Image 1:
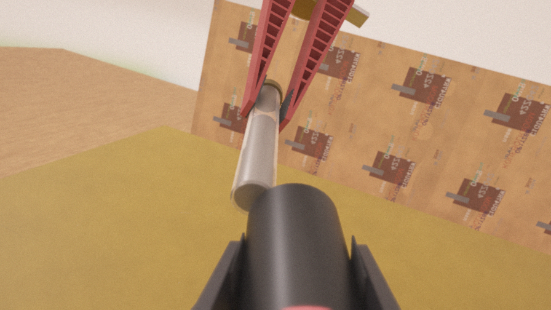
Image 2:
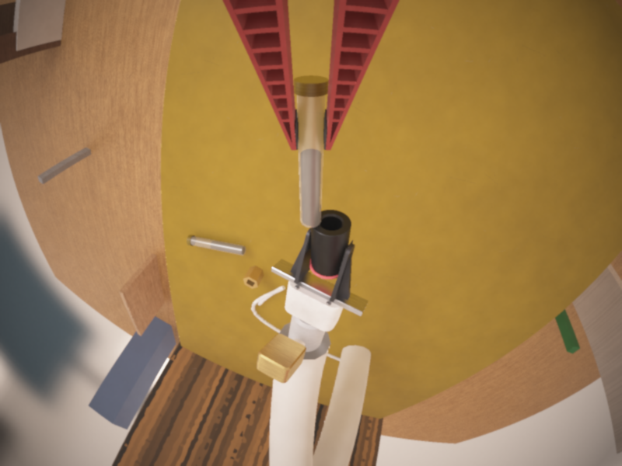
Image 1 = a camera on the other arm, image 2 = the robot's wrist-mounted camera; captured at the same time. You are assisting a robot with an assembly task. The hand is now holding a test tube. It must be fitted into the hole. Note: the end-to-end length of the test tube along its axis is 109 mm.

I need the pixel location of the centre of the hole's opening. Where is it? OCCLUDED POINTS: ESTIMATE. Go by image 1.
(292, 220)

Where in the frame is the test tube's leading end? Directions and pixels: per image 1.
(252, 200)

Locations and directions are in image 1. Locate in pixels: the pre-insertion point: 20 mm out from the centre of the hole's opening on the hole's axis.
(290, 190)

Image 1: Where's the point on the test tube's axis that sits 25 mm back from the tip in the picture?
(257, 163)

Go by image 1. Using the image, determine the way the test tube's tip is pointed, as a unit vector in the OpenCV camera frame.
[-0.03, 0.49, -0.87]

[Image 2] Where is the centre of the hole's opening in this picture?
(331, 221)

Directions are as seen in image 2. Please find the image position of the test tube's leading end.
(310, 221)

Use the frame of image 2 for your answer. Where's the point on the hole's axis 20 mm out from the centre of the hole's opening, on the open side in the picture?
(332, 201)

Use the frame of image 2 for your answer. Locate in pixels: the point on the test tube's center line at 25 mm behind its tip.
(310, 196)

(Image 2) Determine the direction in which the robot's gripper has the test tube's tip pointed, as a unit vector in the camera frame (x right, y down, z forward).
[0.00, 0.68, 0.73]

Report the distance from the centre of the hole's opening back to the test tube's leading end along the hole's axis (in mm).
1

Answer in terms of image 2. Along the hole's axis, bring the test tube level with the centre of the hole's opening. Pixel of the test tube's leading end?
(310, 222)

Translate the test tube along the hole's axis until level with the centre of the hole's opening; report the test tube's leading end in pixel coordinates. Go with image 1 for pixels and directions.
(252, 202)

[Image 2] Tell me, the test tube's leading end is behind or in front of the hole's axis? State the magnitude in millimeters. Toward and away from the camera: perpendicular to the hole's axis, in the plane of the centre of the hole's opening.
1 mm in front

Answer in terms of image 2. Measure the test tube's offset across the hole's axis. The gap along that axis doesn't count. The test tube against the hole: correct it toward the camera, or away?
away

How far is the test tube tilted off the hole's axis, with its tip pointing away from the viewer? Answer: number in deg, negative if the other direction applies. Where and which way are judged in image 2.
3

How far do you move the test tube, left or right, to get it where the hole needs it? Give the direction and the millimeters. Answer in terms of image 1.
14 mm right

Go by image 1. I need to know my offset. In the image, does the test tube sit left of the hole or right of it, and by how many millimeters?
Left of it, 14 mm

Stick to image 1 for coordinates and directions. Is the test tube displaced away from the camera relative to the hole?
No

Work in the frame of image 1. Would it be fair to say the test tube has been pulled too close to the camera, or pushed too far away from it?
pulled
